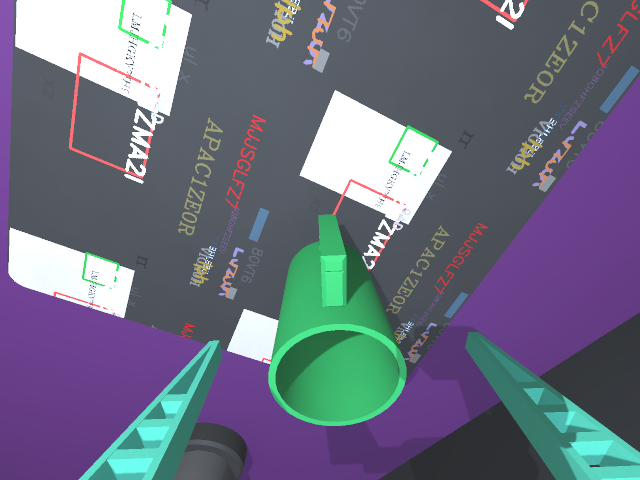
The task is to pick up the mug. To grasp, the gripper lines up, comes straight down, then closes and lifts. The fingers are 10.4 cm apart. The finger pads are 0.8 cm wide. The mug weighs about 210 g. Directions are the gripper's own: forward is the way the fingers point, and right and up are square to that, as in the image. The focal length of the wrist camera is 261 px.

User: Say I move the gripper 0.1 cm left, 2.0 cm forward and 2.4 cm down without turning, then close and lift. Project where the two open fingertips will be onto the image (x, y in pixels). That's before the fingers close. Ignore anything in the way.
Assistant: (240, 355) and (437, 348)

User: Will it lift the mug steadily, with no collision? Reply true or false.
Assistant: true
